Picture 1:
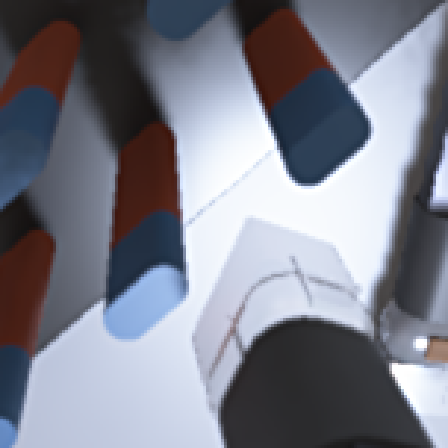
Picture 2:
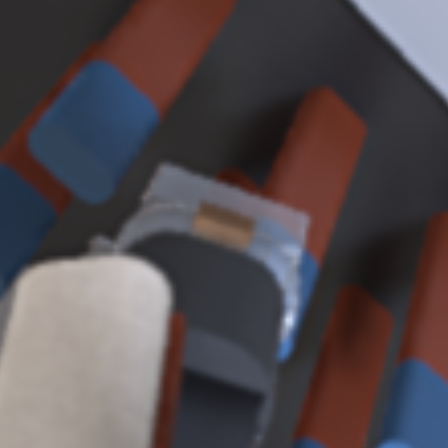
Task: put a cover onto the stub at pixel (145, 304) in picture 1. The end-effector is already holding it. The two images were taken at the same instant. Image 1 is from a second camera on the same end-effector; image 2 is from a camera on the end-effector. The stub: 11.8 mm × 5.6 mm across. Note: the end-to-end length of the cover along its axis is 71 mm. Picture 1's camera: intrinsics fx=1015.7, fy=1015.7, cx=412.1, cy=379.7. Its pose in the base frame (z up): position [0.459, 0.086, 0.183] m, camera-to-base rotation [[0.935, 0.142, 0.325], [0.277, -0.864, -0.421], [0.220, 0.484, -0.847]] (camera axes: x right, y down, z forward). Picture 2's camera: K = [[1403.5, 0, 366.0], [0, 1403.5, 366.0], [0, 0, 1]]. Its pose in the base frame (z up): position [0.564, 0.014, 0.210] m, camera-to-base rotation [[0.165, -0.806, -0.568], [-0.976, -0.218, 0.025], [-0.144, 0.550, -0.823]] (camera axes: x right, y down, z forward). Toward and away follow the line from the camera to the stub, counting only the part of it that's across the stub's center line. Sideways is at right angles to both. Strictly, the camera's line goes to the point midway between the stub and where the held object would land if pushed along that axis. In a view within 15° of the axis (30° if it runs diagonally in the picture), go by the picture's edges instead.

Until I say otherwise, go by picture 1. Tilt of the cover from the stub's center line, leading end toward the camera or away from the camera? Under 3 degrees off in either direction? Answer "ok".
toward
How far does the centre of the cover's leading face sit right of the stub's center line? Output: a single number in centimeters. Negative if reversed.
1.39
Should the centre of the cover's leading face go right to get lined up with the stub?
no
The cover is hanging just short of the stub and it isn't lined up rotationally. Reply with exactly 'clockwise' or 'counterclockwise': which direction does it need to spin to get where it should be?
clockwise
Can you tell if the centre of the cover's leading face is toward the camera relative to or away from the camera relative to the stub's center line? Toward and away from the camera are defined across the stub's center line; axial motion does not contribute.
toward
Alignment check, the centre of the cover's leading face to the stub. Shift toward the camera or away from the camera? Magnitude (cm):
away, 0.10 cm
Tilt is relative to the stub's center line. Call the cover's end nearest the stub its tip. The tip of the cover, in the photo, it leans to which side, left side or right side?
left
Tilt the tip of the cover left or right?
Right
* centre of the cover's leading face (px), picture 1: (262, 291)
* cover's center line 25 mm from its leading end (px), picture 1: (310, 414)
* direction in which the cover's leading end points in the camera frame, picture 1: [-0.31, -0.57, 0.76]
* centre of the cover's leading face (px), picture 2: (220, 233)
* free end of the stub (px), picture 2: (250, 327)
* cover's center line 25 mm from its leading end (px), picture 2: (189, 325)
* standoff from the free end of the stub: 0.15 cm
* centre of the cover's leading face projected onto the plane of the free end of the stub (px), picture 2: (223, 227)
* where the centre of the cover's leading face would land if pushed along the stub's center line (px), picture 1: (260, 286)
